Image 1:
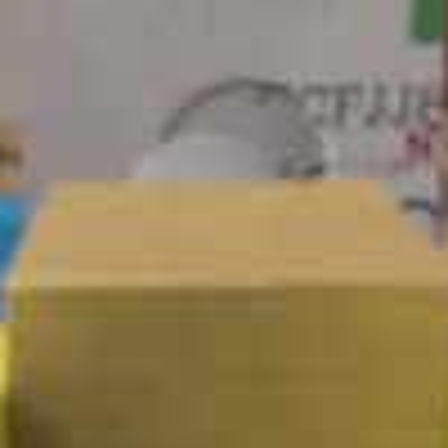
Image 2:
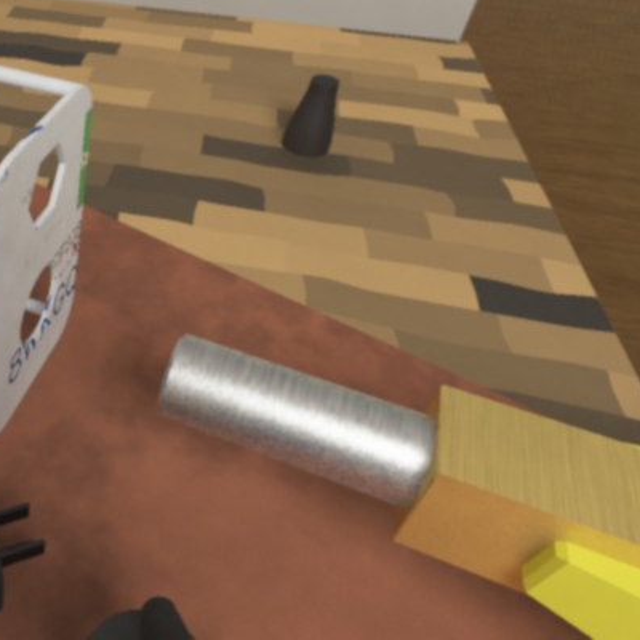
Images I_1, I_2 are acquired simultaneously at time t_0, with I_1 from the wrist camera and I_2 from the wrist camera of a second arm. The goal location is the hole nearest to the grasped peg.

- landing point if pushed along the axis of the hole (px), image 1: (202, 177)
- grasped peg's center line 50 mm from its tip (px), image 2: (343, 435)
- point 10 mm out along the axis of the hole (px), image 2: (67, 315)
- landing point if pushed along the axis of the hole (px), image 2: (30, 322)
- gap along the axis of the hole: 46.8 mm
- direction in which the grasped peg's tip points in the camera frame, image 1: [0.00, -0.25, 0.97]
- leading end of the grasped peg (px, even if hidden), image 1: (206, 222)
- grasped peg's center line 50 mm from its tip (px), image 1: (212, 296)
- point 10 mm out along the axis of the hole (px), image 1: (249, 179)

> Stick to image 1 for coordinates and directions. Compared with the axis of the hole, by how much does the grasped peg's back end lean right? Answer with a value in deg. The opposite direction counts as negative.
0
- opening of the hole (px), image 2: (40, 305)
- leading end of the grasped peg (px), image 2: (169, 372)
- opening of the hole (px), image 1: (247, 171)

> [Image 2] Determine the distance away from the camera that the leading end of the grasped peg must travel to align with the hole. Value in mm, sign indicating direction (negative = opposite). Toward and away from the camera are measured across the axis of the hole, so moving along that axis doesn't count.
4.7

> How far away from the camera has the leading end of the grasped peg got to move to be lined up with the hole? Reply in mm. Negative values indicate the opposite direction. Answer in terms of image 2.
4.7
